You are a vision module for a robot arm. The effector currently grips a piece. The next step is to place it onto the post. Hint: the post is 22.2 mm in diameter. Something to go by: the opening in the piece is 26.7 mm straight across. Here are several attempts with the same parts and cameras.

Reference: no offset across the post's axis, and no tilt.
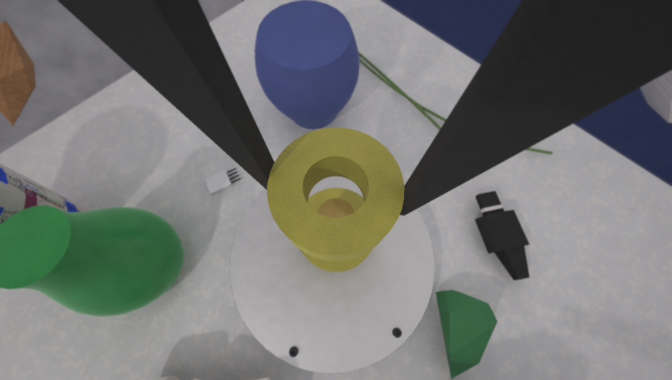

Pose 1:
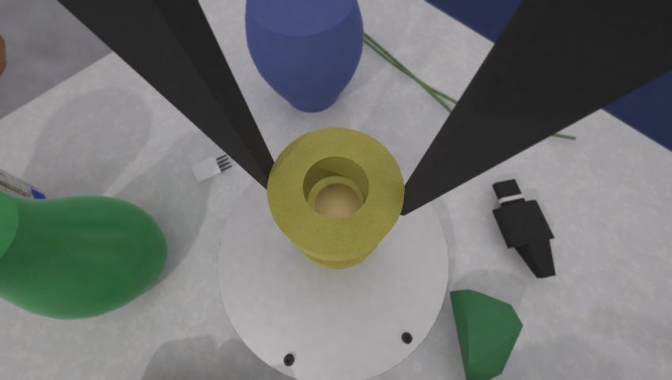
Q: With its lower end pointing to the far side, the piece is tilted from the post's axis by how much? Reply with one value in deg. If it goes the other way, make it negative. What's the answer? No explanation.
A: 0
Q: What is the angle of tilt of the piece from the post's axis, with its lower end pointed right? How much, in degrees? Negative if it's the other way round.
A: -1
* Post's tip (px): [337, 204]
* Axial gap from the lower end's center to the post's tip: 3.3 mm

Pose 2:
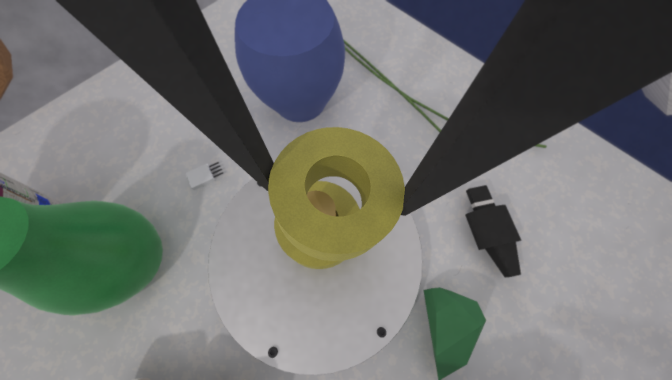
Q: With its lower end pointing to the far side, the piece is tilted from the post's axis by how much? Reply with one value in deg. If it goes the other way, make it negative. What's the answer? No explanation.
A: 0
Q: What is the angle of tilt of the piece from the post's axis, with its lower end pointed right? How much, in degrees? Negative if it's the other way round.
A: -5
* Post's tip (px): [315, 209]
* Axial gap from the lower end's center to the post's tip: 17.7 mm

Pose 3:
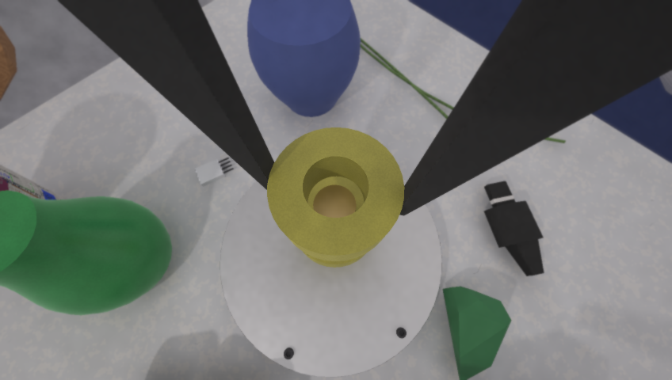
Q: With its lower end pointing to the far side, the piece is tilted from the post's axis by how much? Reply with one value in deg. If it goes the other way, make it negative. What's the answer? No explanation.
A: 0
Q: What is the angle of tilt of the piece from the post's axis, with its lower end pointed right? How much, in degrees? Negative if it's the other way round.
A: 0
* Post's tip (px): [334, 204]
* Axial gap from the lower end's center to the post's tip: 10.7 mm

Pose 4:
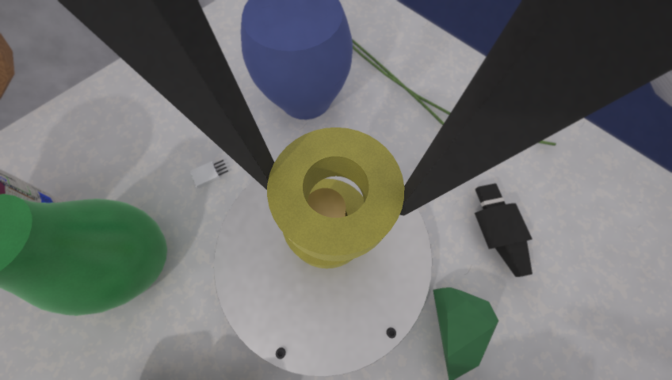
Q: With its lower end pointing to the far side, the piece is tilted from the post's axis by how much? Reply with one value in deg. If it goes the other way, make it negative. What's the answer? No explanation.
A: 0
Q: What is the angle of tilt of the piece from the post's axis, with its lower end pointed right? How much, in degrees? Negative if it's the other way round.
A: 0
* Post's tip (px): [324, 207]
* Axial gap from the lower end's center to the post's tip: 14.0 mm

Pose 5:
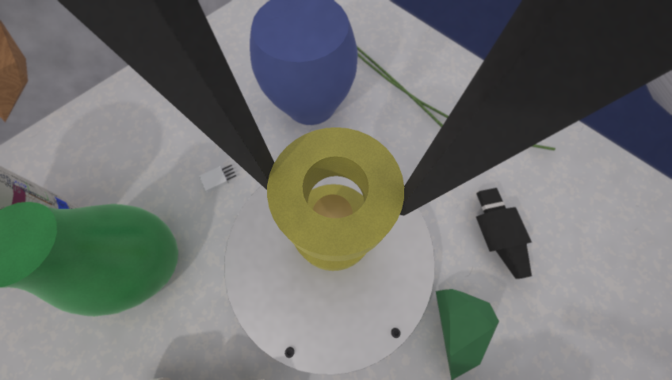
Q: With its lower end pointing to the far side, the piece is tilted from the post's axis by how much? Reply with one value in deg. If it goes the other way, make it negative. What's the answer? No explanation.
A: 0
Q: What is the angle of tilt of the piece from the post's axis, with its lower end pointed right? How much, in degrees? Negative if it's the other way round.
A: 0
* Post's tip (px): [332, 213]
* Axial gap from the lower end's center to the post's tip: 21.1 mm

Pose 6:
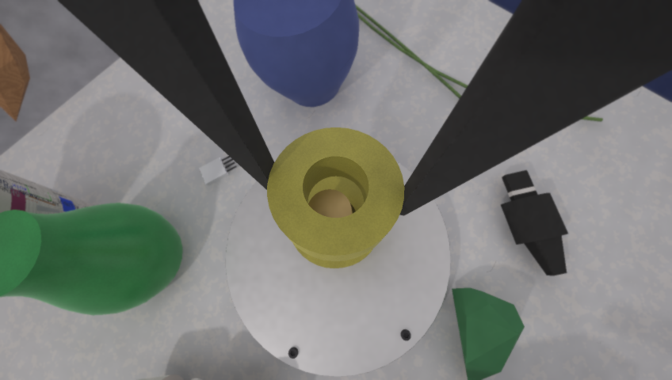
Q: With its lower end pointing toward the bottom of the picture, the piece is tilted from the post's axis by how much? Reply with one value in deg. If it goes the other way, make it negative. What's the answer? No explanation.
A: 5
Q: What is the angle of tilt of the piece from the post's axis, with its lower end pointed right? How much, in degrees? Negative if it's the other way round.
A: -6
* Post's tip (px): [328, 211]
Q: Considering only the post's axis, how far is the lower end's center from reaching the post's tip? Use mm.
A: Can't tell exactly from nearly end-on: about 0 to 15 mm. A side view would settle it.

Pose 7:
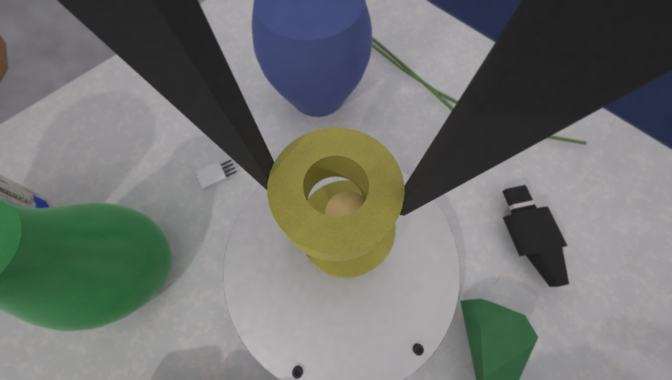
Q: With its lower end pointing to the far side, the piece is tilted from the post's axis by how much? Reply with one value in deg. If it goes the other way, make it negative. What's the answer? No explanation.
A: -2
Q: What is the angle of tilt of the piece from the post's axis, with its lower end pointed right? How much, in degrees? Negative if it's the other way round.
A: -1
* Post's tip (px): [348, 213]
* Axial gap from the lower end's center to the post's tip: 1.5 mm
